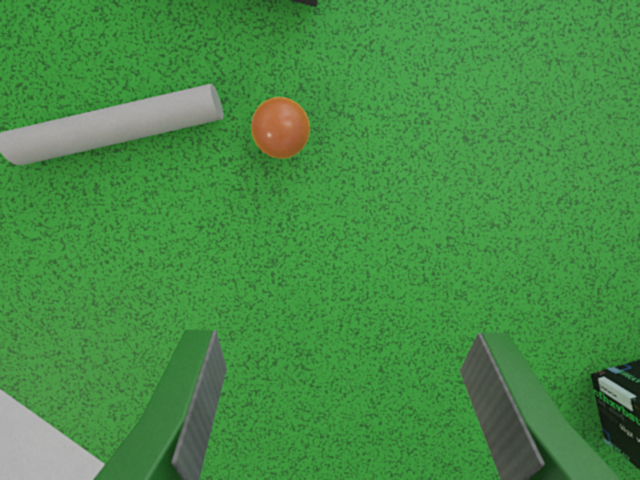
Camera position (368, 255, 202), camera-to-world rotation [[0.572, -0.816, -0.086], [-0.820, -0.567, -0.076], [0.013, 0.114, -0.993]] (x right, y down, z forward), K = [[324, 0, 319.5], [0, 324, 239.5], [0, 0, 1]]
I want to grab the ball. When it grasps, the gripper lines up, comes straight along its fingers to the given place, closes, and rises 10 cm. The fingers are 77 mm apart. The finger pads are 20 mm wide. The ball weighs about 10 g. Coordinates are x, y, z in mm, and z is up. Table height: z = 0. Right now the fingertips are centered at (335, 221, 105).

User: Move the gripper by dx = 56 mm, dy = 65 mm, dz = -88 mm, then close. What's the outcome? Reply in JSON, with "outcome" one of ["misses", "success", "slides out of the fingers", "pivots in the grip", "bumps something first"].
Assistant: {"outcome": "success"}
